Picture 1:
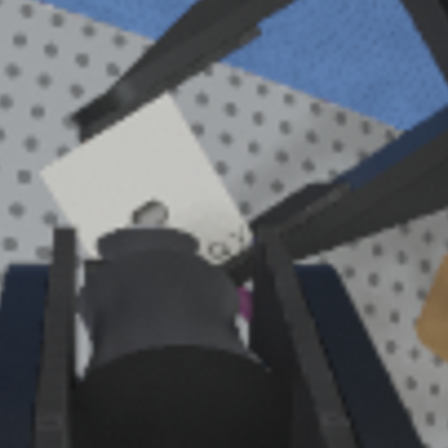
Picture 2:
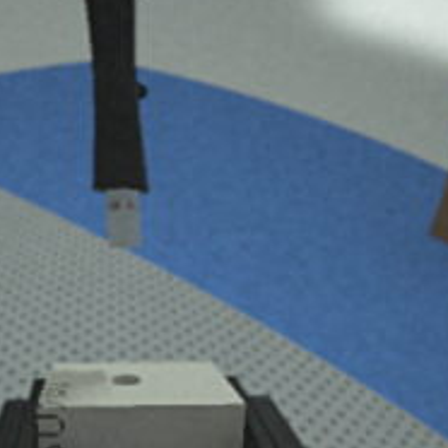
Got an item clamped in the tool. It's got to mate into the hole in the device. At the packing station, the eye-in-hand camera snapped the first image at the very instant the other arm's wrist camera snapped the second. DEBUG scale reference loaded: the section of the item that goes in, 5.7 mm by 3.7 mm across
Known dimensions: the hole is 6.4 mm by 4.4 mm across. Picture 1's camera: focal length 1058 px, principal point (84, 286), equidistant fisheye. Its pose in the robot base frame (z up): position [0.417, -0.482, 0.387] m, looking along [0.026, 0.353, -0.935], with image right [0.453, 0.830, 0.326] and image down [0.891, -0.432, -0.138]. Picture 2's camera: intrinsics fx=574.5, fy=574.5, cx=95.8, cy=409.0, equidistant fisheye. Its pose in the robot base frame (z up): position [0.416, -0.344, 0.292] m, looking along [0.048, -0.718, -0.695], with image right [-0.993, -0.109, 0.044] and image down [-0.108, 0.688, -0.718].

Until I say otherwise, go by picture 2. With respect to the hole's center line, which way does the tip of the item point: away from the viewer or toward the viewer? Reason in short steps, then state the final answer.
If it were straight, the item would be seen about 88° from end-on
It's seen about 90° from end-on
Its tail end leans 90 - 88 = 2° away from the viewer, so its tip points toward the viewer
Answer: Toward

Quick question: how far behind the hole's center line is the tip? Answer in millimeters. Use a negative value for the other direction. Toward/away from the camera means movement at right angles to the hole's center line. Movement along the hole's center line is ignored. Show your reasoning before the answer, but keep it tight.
Tip at (125, 247), hole at (126, 379)
Gap along the axis ≈ 19.7 mm
Pushed straight in, it lands at (126, 377)
Its miss has a component of 2.7 px away from the viewer
Scale that way ≈ 1.69 px/mm
Offset = 2.7 / 1.69 = 1.6 mm
Answer: 1.6

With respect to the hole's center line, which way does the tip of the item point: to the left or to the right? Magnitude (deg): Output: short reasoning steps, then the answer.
Tip at (125, 247)
30 mm back along its center line: (114, 53)
If it were straight, that would be at (122, 51)
The difference has a component of 7.9 px to the left
At about 6.82 px/mm, that's 7.9 / 6.82 = 1.2 mm
Its tail end leans asin(1.2 / 30) = 2° that way, so its tip points to the right
Answer: Right, 2°
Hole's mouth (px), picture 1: (149, 217)
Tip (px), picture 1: (145, 235)
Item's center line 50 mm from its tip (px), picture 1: (161, 319)
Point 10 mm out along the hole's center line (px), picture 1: (152, 223)
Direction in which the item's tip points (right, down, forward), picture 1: [0.03, -0.20, 0.98]
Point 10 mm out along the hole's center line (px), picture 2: (126, 314)
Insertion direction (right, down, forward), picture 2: [0.02, 0.95, 0.31]
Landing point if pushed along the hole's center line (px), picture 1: (140, 222)
